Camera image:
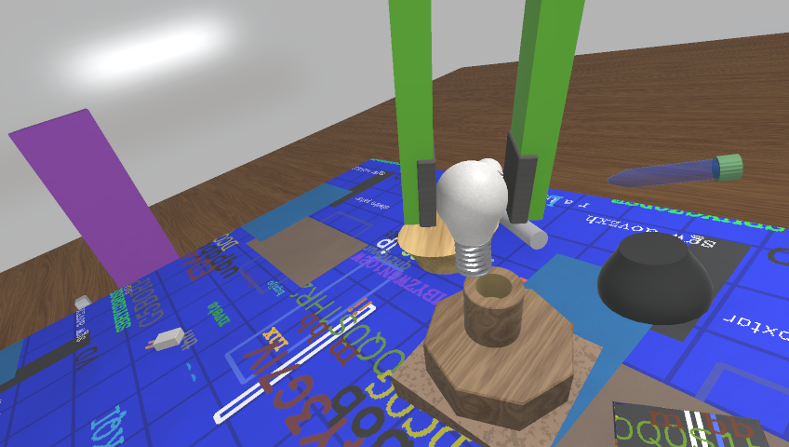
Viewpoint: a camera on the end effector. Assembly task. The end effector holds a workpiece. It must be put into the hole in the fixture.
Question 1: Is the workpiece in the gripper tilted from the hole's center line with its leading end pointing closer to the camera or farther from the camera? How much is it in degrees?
9° closer
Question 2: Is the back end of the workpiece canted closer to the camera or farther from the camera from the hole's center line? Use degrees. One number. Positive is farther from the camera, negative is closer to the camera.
9
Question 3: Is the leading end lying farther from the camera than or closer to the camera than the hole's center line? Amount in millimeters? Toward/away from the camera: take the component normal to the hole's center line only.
2.5 mm closer
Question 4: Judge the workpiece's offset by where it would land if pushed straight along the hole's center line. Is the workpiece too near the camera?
Yes
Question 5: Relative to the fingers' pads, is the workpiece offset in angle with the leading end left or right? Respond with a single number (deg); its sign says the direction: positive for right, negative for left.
3
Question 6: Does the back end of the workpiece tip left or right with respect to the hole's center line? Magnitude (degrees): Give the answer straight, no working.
2° left
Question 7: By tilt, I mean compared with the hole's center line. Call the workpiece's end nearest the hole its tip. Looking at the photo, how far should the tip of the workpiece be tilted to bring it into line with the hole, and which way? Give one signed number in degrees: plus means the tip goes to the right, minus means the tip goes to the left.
-2°
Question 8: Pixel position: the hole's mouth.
(493, 286)
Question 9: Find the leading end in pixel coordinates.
(473, 268)
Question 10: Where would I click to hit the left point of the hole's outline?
(475, 285)
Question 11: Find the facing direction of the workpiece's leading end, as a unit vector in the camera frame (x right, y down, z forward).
[0.12, 0.89, 0.44]
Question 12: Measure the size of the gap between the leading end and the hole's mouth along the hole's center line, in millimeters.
11.5
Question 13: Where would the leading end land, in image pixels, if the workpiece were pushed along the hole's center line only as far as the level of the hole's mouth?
(473, 289)
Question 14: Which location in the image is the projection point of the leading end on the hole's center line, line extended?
(494, 264)
